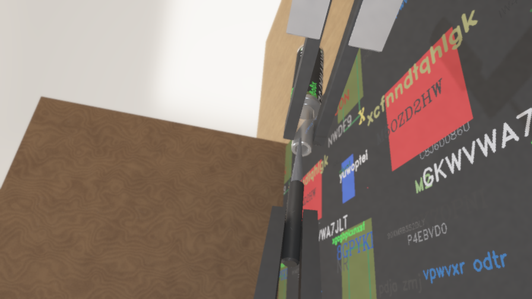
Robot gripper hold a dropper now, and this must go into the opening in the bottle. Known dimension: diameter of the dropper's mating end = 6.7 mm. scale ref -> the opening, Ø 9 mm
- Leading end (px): [300, 138]
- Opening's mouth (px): [301, 149]
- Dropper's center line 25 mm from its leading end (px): [298, 168]
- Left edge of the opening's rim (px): [294, 148]
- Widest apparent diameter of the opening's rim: 14 px
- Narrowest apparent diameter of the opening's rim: 10 px
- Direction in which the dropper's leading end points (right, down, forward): [0.12, -0.71, 0.70]
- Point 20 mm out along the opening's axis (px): [299, 173]
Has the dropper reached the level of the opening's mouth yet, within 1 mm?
Yes
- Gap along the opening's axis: 0.2 mm
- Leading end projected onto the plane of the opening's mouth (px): [300, 138]
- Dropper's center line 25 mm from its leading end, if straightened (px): [297, 168]
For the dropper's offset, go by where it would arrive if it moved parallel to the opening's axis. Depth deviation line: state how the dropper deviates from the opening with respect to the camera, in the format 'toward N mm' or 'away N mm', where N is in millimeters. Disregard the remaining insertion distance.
toward 10.0 mm
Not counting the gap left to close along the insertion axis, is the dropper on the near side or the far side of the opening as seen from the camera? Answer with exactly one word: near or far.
near
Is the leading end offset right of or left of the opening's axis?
Left
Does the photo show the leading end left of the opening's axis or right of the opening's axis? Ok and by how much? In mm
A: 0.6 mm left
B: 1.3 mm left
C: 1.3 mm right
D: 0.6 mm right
B
